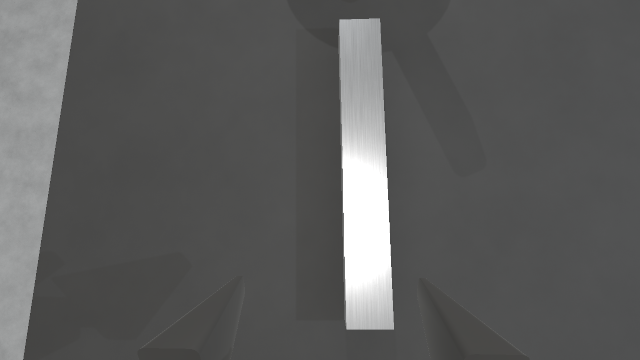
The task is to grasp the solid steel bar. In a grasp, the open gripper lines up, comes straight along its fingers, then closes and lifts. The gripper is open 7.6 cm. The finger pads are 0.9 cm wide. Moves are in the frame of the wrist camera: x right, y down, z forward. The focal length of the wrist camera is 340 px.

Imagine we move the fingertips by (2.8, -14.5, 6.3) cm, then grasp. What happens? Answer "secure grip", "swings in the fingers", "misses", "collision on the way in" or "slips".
misses

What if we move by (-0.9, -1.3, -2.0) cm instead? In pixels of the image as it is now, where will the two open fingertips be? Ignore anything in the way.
(209, 266) and (409, 268)

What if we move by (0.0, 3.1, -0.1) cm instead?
(243, 354) and (418, 357)

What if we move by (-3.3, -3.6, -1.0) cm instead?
(158, 204) and (343, 205)
